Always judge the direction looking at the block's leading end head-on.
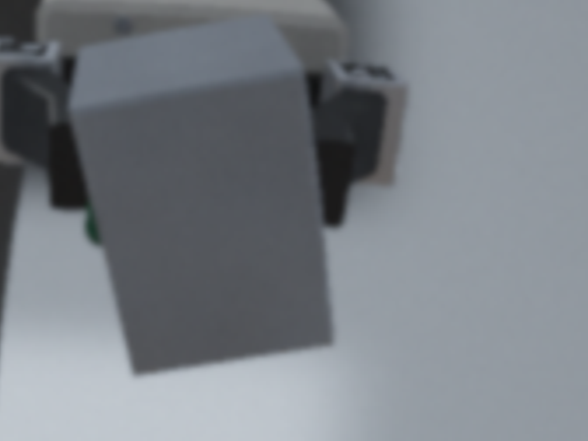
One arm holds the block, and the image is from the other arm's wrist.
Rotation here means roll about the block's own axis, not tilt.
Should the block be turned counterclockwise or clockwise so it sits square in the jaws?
clockwise
